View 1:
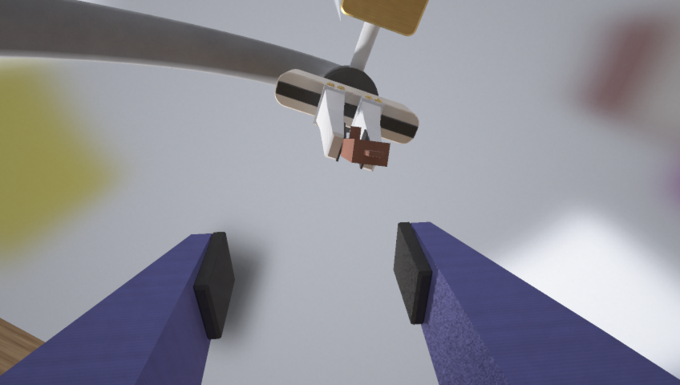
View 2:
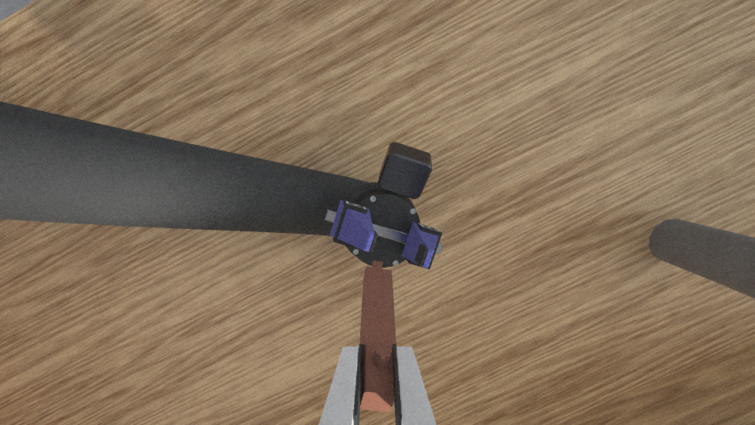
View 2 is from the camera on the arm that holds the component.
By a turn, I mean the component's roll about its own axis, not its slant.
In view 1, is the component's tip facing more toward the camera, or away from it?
Toward
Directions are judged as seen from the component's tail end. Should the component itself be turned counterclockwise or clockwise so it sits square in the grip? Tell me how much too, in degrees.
10.5° counterclockwise
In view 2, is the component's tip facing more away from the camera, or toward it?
Away
